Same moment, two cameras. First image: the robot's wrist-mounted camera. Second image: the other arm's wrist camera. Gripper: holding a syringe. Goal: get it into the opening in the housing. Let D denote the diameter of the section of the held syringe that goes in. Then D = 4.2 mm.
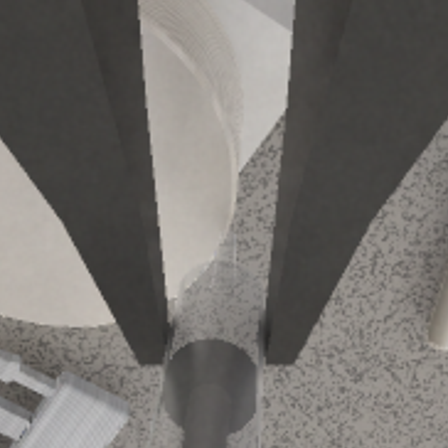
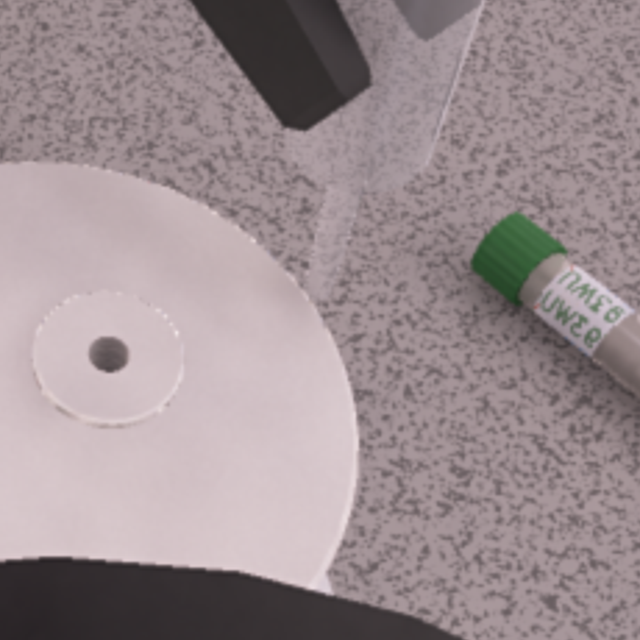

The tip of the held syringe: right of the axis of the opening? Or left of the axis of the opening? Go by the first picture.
right
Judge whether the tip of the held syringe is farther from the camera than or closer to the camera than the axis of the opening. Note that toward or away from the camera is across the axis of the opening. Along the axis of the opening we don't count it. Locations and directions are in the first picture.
farther
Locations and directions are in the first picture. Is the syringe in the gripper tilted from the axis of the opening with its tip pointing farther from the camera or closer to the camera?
farther
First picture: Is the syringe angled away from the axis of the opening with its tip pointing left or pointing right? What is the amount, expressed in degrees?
right, 1°
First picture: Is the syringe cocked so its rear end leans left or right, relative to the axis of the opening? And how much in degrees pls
left, 1°
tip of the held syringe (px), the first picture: [228, 237]
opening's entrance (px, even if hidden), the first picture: [92, 182]
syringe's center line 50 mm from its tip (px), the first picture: [210, 390]
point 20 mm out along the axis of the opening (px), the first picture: [72, 242]
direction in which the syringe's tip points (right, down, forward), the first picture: [0.06, -0.58, 0.81]
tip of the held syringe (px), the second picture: [317, 290]
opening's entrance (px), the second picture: [108, 354]
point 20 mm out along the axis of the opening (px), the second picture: [128, 247]
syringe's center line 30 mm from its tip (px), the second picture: [372, 87]
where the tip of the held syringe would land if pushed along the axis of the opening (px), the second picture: [317, 291]
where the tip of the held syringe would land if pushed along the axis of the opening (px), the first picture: [228, 236]
